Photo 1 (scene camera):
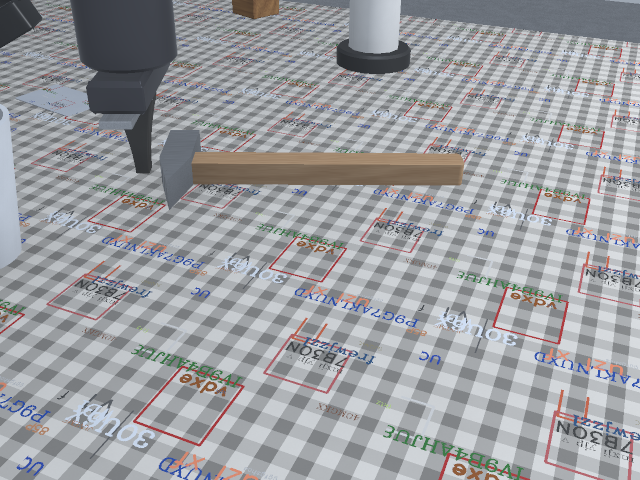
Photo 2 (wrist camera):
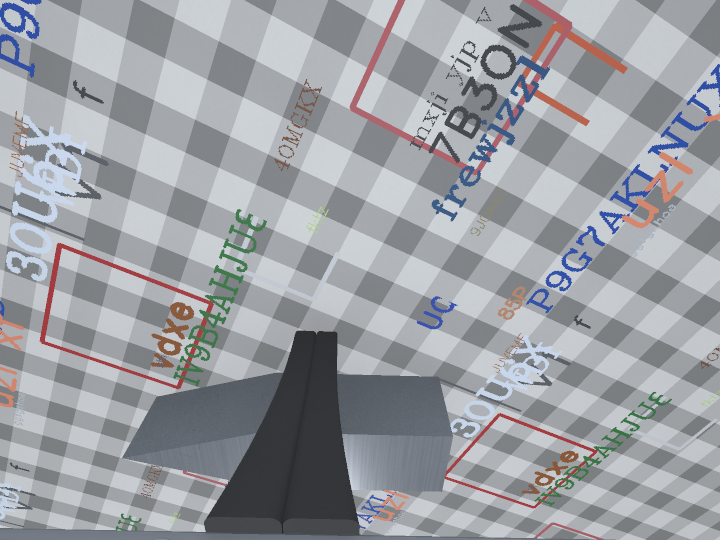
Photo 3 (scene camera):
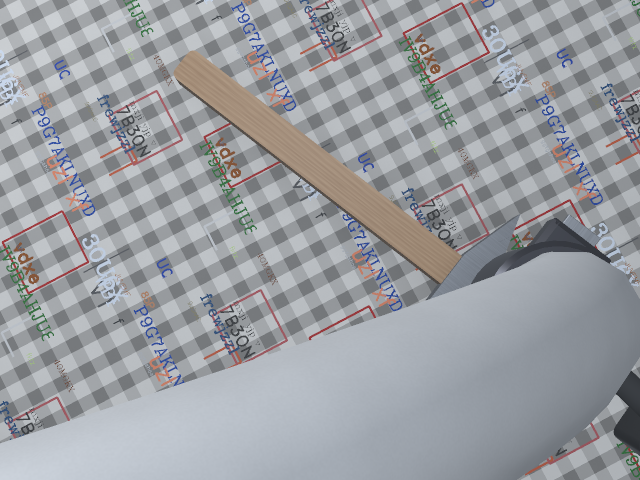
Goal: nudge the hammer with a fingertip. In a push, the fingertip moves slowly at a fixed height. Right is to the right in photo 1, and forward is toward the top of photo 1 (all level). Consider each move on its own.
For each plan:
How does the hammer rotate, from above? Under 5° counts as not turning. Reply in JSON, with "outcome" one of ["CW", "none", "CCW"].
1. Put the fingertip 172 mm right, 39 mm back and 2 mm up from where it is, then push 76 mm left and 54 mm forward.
{"outcome": "CCW"}
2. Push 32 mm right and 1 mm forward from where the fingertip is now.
{"outcome": "none"}
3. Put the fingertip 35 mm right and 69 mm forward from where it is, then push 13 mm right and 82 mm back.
{"outcome": "none"}
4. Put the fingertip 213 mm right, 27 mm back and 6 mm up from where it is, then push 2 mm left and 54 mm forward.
{"outcome": "CCW"}
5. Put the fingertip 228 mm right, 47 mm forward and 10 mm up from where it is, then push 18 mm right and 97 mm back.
{"outcome": "CW"}
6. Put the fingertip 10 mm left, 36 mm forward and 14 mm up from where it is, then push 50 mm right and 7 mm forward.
{"outcome": "CW"}
